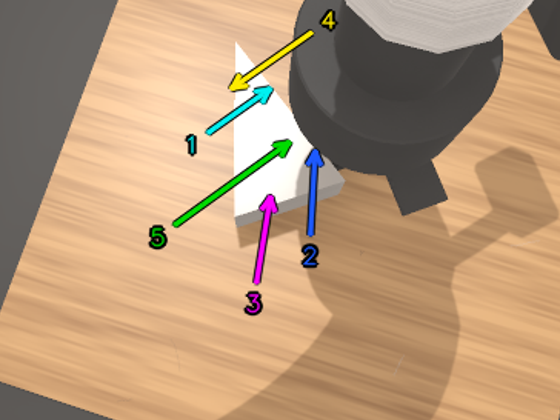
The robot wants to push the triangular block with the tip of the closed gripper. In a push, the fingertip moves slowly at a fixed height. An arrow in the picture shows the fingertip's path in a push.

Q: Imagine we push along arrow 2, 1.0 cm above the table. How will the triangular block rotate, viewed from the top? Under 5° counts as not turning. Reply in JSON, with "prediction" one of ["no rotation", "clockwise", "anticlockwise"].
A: {"prediction": "anticlockwise"}
